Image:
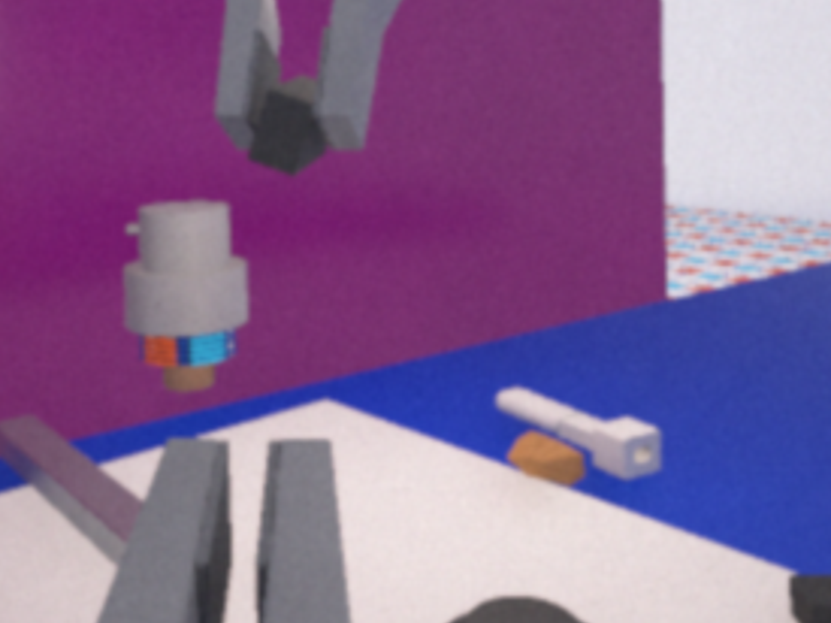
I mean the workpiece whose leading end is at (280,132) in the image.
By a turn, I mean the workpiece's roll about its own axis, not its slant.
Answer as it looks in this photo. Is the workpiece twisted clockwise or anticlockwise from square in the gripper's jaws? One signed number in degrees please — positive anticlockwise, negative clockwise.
-20
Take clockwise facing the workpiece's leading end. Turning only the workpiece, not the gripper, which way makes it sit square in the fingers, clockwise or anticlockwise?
Anticlockwise
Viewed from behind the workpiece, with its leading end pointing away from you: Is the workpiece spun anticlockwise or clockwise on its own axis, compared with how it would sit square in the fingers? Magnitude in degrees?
20° anticlockwise
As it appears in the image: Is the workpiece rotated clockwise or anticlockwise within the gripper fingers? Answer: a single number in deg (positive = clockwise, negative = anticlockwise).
20
